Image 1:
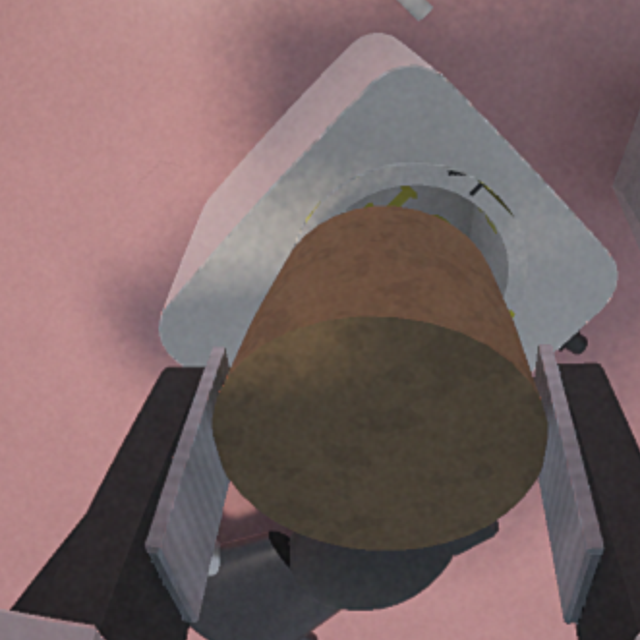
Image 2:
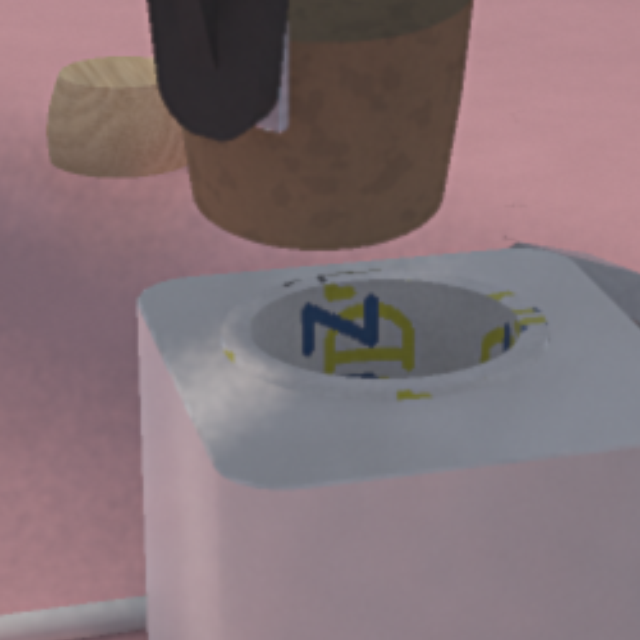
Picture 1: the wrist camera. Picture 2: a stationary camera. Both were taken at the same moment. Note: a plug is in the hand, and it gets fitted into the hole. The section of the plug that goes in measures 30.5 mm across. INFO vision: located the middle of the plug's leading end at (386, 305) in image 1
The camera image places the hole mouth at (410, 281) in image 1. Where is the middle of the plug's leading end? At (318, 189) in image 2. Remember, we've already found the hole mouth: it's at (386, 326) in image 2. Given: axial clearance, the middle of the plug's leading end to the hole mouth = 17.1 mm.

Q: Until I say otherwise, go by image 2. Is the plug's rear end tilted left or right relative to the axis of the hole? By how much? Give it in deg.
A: Right, 1 degree
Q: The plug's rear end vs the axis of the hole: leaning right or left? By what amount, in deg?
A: Right, 1 degree
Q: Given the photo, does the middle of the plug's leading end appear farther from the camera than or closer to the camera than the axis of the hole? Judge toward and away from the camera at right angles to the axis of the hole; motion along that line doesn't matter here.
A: Closer
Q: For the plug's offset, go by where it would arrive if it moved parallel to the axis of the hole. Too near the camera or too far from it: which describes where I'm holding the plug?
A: Too near the camera.
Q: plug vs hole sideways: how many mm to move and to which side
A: 7.5 mm, right
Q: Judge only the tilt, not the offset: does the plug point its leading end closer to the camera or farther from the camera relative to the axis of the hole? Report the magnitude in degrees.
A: Farther, 10 degrees
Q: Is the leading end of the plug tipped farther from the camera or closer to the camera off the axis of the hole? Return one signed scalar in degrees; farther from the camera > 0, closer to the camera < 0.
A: 10
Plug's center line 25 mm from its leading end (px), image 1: (379, 453)
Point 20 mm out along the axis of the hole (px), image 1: (433, 351)
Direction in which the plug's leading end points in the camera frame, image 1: [-0.03, -0.54, 0.84]
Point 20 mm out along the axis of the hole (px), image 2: (386, 158)
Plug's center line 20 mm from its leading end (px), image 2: (320, 23)
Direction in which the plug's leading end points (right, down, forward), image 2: [-0.08, 0.88, 0.47]
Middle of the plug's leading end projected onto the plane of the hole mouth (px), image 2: (319, 333)
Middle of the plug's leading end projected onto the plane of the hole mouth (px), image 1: (373, 250)
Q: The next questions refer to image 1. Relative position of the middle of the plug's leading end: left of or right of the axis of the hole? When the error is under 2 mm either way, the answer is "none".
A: Left
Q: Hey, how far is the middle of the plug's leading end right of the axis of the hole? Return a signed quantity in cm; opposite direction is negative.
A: -0.41
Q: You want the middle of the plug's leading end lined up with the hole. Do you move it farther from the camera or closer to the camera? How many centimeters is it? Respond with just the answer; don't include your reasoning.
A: Farther, 0.65 cm
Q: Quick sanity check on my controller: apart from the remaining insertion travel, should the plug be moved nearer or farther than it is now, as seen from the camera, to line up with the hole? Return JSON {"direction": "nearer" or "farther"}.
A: {"direction": "farther"}
